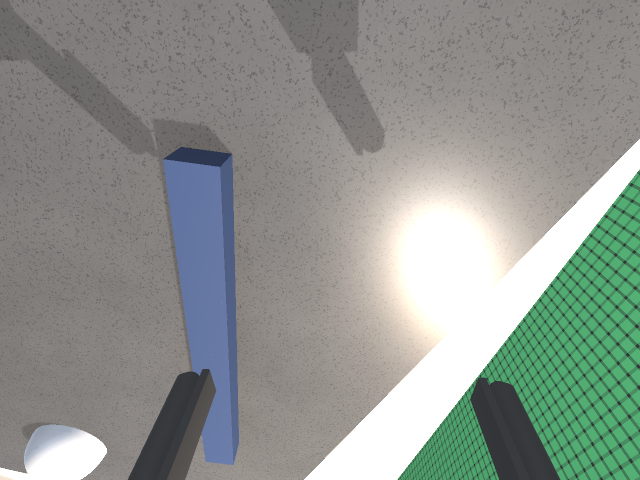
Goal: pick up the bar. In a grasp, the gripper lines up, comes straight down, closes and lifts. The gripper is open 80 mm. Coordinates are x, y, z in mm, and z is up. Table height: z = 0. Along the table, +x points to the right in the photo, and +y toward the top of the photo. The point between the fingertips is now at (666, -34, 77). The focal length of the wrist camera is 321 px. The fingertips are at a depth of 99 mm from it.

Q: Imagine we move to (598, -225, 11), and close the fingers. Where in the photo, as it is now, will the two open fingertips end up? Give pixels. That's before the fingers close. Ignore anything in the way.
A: (199, 448) and (297, 452)

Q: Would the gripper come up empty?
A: No.
